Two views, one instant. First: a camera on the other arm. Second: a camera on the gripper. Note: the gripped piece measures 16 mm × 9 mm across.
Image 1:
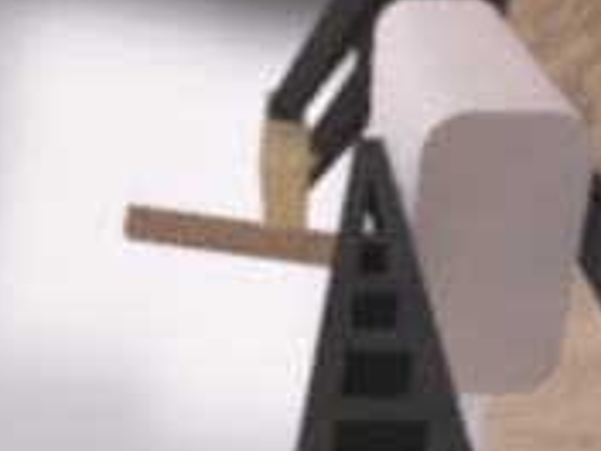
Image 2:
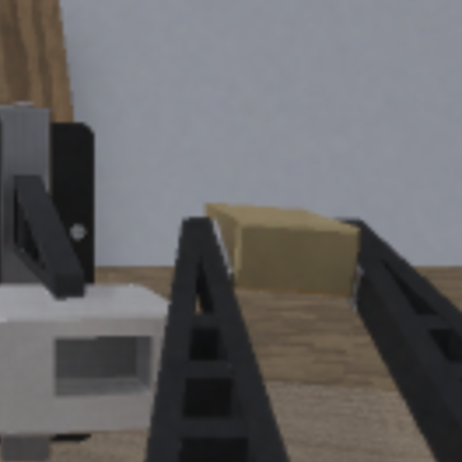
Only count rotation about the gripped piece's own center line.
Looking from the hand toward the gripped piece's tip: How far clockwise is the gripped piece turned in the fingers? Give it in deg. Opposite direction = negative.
4
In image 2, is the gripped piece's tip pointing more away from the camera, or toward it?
away
